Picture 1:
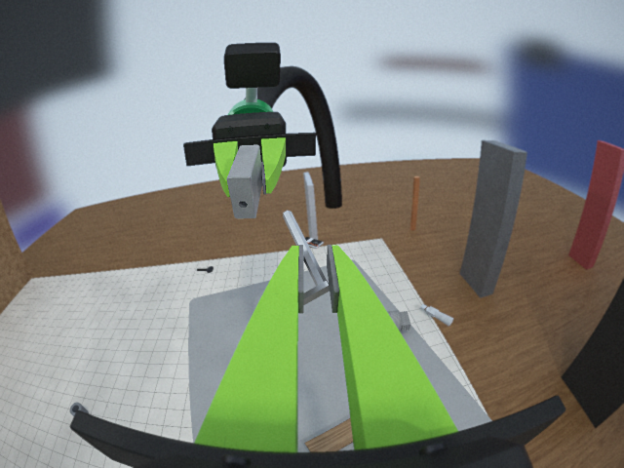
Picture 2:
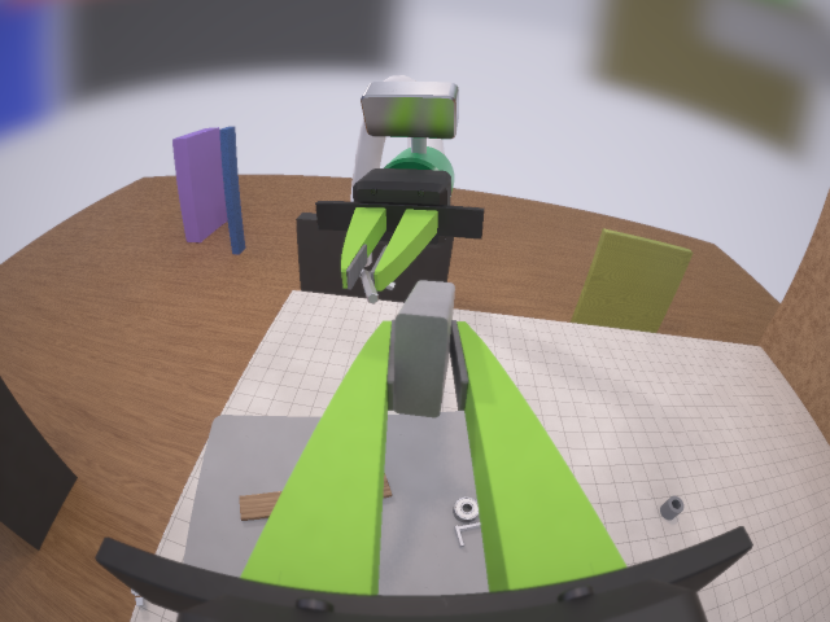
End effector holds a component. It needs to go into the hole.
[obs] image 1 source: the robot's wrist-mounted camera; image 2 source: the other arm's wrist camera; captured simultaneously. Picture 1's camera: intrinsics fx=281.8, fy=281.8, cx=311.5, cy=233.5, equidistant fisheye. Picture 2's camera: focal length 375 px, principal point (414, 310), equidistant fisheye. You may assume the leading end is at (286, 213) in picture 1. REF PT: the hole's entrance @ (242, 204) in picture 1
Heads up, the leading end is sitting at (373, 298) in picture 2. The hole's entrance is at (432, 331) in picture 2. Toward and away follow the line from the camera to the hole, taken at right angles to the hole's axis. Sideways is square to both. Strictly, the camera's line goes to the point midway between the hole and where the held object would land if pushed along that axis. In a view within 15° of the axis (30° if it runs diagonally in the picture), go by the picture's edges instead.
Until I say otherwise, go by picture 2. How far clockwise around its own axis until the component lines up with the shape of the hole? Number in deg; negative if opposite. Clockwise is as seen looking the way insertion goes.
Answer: 23.9

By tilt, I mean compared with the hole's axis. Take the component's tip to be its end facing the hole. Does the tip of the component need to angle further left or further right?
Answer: Further left

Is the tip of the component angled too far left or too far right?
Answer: Too far right
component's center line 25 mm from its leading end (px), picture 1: (303, 246)
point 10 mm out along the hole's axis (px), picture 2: (435, 322)
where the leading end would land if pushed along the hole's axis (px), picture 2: (362, 310)
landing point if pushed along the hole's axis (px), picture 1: (288, 195)

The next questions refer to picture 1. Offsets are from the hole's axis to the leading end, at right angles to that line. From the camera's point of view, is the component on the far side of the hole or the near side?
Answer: The near side

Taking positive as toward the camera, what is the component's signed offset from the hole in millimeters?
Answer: +11.9 mm

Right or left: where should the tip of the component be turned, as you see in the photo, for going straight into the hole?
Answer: right
